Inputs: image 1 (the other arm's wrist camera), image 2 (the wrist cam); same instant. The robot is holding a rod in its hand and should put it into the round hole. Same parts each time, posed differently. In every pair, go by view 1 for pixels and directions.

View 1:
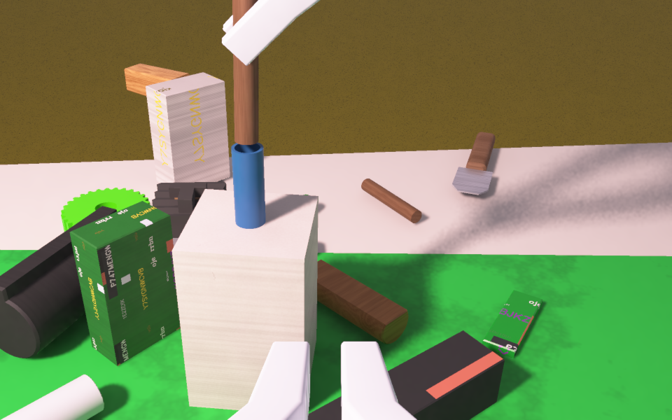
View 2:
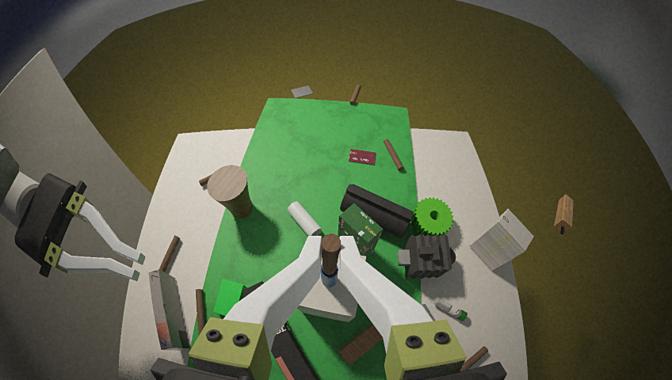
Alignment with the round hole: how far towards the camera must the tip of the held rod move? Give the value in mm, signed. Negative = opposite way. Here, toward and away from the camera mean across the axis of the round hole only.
0

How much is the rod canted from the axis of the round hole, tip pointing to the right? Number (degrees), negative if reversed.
-1.9

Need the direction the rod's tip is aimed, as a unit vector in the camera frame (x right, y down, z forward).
[-0.05, 0.88, 0.46]

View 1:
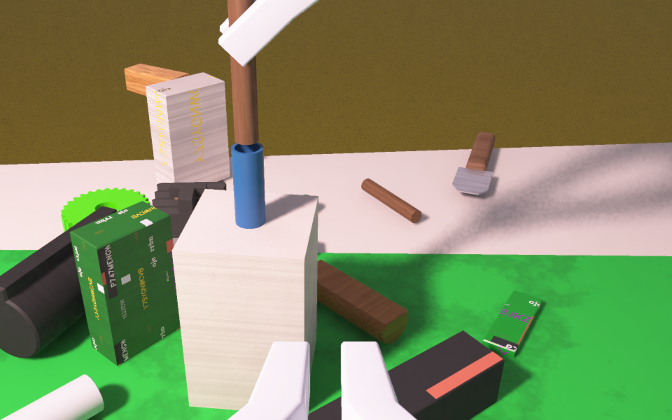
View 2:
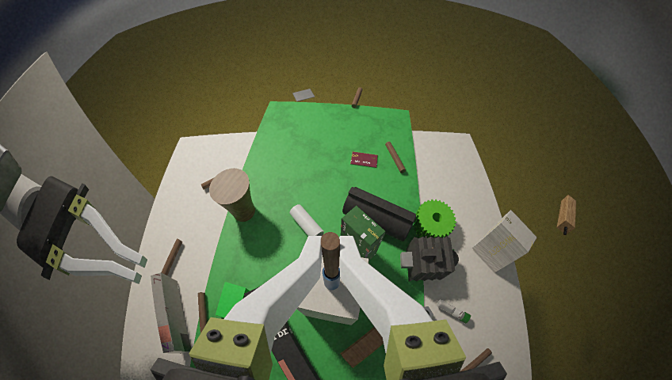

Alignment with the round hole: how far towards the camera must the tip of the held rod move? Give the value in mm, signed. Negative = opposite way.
0

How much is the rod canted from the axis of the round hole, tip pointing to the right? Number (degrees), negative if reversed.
0.0

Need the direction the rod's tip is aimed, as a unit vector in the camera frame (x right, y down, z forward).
[-0.03, 0.87, 0.50]

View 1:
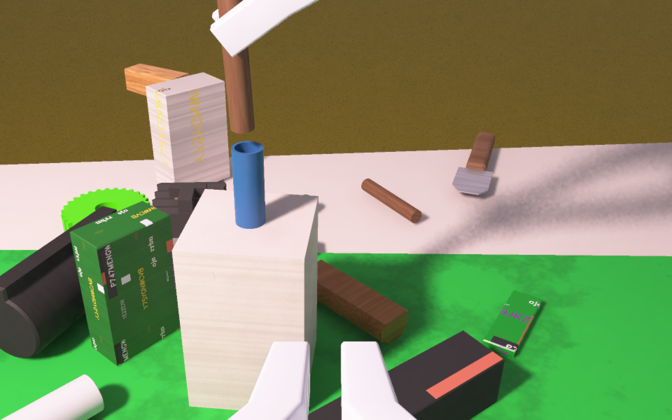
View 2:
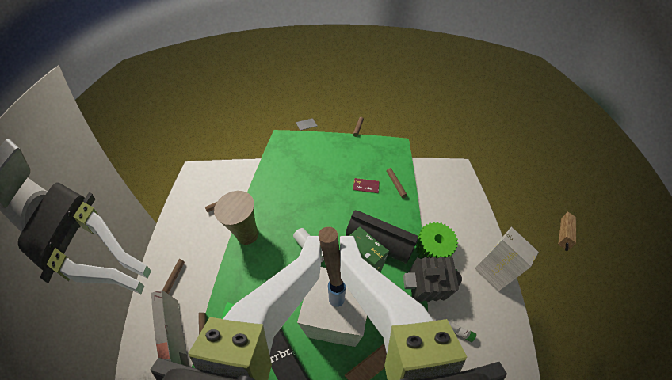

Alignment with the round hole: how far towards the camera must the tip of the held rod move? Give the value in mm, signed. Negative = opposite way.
0

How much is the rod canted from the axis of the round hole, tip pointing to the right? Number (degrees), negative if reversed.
+2.4

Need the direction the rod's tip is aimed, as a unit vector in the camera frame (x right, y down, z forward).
[0.01, 0.83, 0.56]

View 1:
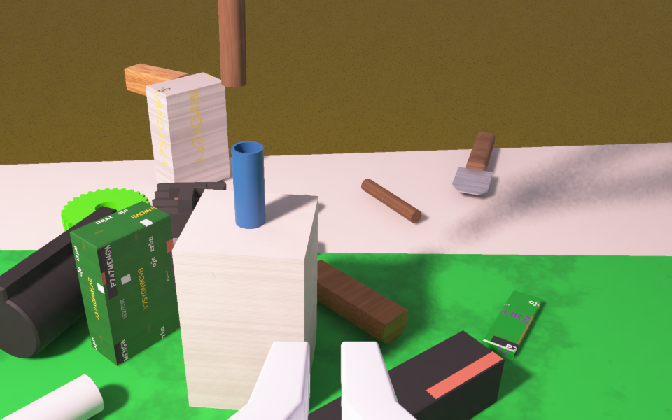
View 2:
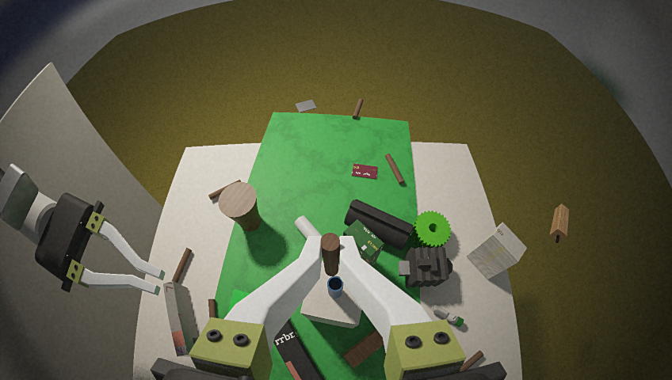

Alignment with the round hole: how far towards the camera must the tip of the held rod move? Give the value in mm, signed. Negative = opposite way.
-3

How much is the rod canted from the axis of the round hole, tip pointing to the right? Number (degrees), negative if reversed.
-1.2

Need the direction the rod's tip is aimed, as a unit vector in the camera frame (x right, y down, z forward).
[-0.05, 0.87, 0.49]
